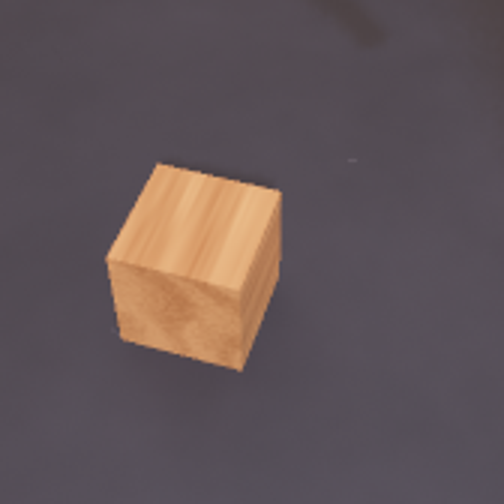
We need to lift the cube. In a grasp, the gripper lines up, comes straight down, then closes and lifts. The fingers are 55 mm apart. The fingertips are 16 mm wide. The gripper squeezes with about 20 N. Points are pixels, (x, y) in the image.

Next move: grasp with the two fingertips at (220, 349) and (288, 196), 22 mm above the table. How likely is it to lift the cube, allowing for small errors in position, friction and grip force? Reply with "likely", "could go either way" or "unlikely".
likely
